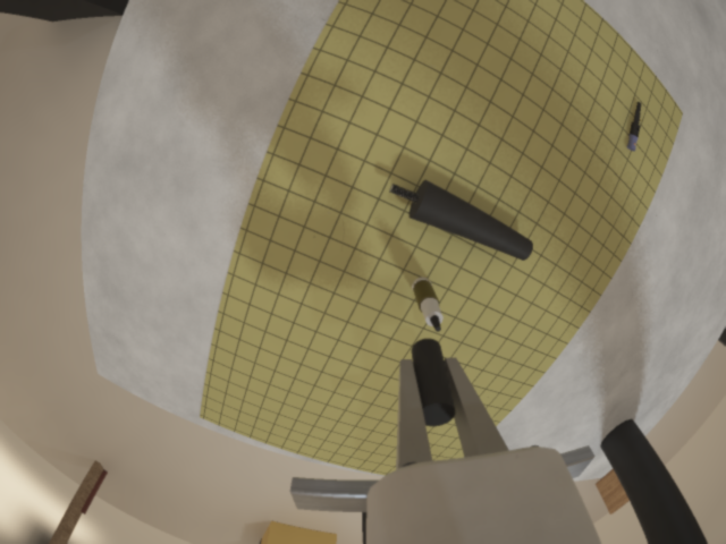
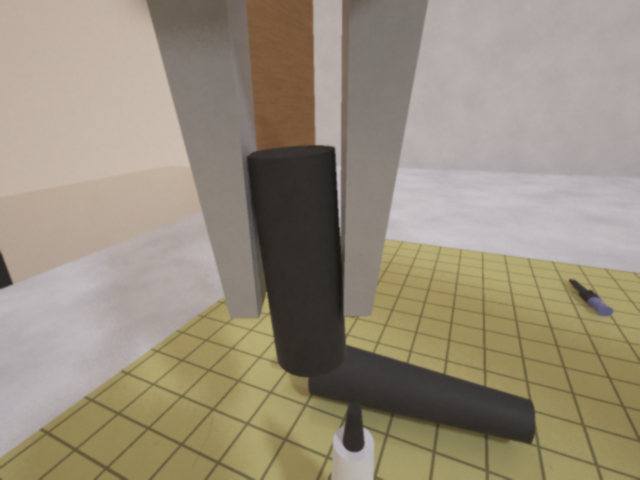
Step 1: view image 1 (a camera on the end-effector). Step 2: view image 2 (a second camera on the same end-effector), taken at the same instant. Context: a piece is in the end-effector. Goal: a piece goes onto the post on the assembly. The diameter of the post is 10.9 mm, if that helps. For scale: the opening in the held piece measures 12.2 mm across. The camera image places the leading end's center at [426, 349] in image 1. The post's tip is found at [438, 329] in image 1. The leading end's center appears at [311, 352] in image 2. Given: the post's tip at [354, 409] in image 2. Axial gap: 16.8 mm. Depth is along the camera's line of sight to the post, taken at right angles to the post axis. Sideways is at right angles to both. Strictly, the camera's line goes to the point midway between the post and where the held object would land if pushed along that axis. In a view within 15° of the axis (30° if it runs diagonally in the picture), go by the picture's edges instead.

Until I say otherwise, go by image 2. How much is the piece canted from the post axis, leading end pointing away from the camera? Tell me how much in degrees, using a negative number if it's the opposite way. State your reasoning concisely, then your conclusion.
If it were straight, the piece would be seen about 51° from end-on
It's seen about 50° from end-on
Its back end leans 51 - 50 = 1° toward the camera, so its leading end points away from the camera
Answer: +1
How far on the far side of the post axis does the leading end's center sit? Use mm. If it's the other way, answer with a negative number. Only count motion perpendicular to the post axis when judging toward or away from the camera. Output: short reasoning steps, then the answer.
Image 2: leading end at [311, 352], post at [354, 409]
Image 1: leading end at [426, 349], post at [438, 329]
Let g be the gap along the axis, d the offset away from image 2's camera, and s the offset to the right in image 2
s ≈ -9.5 mm
In image 2 it looks 10.0 mm out along the axis: 0.68 g + 0.74 d + 0.06 s = 10.0
In image 1 it looks 7.3 mm out along the axis: 0.59 g - 0.72 d + 0.36 s = 7.3
Solving: g = 16.8 mm, d = -1.1 mm
Answer: -1.1
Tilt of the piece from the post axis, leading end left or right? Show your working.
Leading end at [311, 352]
30 mm back along its center line: [297, 216]
If it were straight, that would be at [308, 215]
The difference has a component of 10.1 px left
At about 5.61 px/mm, that's 10.1 / 5.61 = 1.8 mm
Its back end leans asin(1.8 / 30) = 3° that way, so its leading end points right
Answer: Right
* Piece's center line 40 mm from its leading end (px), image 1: [436, 412]
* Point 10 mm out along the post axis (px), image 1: [442, 340]
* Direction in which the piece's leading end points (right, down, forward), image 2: [0.07, 0.92, 0.37]
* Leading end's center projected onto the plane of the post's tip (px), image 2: [313, 412]
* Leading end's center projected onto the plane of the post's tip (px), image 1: [420, 330]
